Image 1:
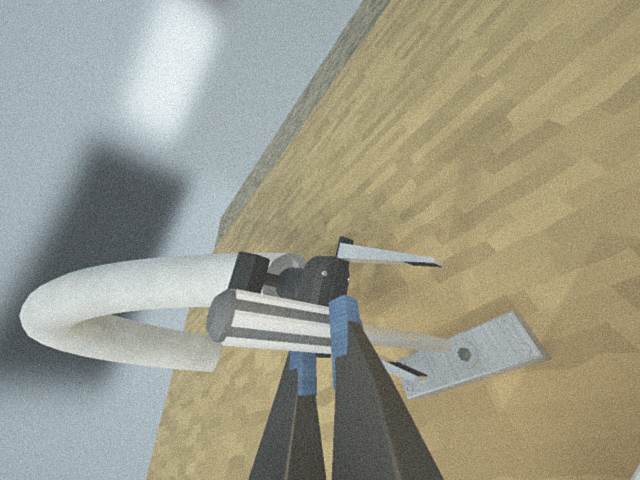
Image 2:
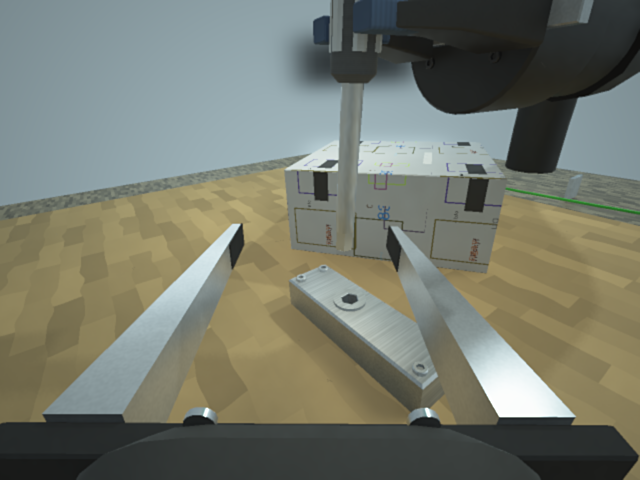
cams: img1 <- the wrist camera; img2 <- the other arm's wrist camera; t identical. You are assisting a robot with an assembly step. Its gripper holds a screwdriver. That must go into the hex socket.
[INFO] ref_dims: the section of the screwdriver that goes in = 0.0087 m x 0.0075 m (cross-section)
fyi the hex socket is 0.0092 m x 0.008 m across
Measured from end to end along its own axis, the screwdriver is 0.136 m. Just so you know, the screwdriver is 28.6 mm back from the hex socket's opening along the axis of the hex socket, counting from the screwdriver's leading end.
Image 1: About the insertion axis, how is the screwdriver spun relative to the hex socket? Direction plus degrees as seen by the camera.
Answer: CW 8°
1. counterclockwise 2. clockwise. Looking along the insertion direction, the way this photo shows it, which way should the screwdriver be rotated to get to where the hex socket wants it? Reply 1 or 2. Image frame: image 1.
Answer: 1
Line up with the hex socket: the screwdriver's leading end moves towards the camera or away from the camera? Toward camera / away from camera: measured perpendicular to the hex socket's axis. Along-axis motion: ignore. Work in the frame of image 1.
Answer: Away
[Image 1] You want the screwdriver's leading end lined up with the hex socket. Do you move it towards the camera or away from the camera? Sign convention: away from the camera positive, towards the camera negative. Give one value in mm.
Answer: +2.8
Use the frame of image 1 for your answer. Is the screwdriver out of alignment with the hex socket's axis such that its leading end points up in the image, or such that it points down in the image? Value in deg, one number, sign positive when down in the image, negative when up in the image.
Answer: -3
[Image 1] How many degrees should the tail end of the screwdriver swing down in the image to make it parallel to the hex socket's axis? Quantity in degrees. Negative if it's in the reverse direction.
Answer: -3
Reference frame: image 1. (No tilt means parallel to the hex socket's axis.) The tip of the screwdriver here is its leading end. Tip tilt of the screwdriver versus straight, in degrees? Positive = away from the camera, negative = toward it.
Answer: -3°
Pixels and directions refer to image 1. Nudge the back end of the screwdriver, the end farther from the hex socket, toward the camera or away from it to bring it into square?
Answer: Toward the camera
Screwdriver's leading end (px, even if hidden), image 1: (445, 345)
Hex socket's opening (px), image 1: (463, 354)
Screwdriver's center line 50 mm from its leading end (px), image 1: (388, 337)
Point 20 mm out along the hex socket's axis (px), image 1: (448, 350)
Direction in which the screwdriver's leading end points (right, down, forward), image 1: [0.82, 0.29, 0.50]
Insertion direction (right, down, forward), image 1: [0.78, 0.34, 0.52]
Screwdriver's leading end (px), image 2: (343, 247)
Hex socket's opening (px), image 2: (349, 298)
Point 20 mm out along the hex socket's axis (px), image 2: (349, 265)
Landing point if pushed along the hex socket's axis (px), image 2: (343, 295)
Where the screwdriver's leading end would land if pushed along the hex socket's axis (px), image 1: (468, 350)
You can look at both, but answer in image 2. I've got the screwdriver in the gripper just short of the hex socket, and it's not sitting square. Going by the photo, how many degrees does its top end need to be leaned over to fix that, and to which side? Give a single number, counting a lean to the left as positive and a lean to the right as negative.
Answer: 3°
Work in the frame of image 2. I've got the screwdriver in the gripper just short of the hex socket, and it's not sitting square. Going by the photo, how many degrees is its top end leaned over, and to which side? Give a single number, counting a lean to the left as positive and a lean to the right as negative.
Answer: -3°
